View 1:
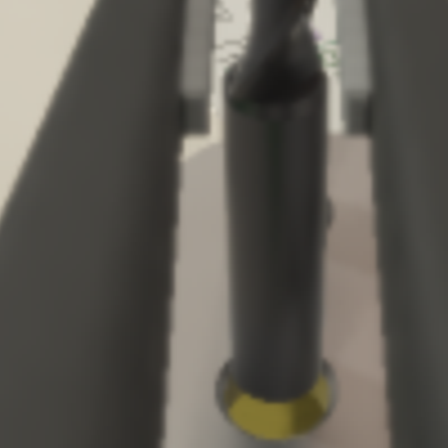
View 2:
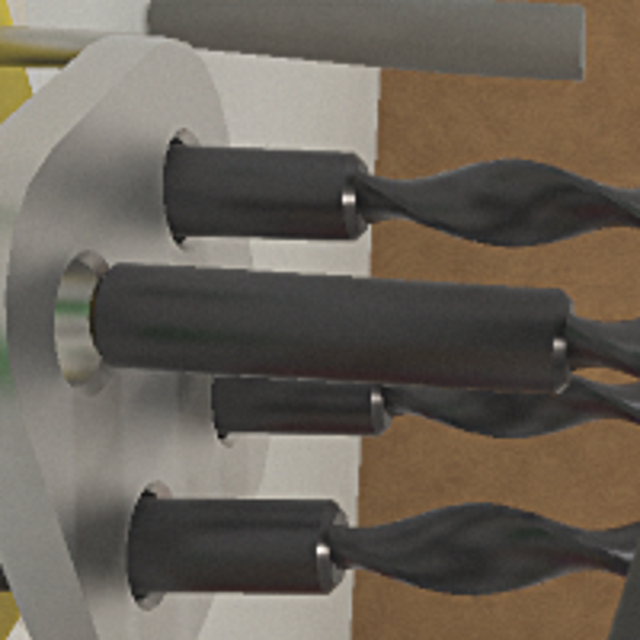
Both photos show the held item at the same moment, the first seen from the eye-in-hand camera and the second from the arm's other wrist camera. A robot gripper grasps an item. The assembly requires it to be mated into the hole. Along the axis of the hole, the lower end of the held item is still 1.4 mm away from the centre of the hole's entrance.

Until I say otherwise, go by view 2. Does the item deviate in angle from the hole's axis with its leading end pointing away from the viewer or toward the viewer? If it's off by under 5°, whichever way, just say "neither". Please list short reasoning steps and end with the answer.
If it were straight, the item would be seen about 67° from end-on
It's seen about 65° from end-on
Its rear end leans 67 - 65 = 2° toward the viewer, so its leading end points away from the viewer
Answer: neither
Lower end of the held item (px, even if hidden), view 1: (276,369)
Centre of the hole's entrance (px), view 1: (276,388)
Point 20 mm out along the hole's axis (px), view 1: (276,270)
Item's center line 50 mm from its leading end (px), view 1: (275,56)
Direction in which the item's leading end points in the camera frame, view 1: [0.00, 0.81, 0.59]
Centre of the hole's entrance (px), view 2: (90,324)
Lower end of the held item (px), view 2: (110,315)
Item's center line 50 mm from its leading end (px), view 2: (595,344)
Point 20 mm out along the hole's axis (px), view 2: (291,329)
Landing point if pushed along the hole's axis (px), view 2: (96,314)
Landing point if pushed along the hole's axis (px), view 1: (276,377)

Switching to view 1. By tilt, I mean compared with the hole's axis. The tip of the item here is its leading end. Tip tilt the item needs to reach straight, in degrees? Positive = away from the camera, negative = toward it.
-3°

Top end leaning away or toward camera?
toward
